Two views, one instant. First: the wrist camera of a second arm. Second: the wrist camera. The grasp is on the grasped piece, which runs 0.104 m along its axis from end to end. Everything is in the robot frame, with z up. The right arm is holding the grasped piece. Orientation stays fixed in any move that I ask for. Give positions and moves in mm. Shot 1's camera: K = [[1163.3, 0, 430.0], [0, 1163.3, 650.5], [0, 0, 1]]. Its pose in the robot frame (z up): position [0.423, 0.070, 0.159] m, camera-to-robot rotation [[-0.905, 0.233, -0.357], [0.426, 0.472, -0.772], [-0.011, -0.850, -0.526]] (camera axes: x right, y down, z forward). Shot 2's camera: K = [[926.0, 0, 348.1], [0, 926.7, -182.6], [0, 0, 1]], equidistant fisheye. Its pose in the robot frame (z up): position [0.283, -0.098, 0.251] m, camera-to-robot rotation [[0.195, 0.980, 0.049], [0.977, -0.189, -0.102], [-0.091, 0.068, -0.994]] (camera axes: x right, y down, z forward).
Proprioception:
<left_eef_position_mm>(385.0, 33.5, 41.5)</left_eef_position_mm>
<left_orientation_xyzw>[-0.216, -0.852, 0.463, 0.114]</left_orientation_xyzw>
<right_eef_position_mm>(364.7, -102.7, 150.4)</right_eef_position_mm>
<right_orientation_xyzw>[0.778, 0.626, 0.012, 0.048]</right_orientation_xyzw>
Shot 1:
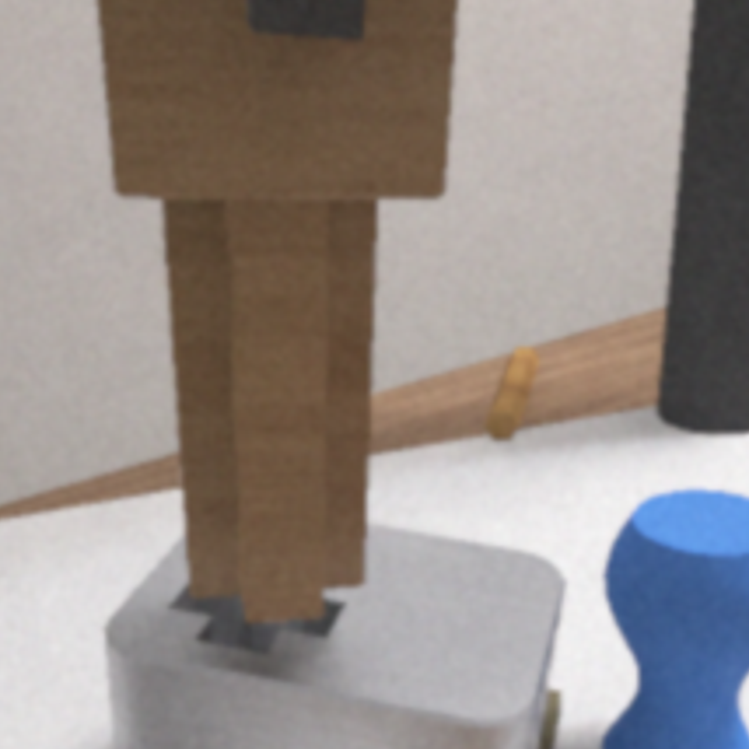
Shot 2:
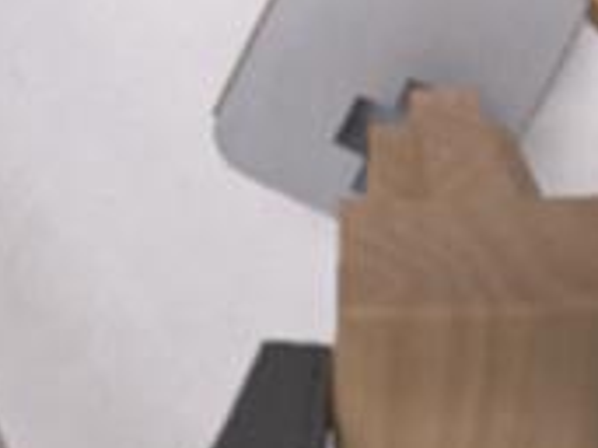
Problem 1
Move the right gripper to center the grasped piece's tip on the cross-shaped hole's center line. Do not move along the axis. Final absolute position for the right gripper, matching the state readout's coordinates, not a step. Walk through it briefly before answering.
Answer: Now at (364.7, -102.7, 150.4)
Move by (0.6, -7.4, 0.5)
x: 364.7 + 0.6 = 365.3
y: -102.7 - 7.4 = -110.1
z: 150.4 + 0.5 = 150.9
=> (365.3, -110.1, 150.9)
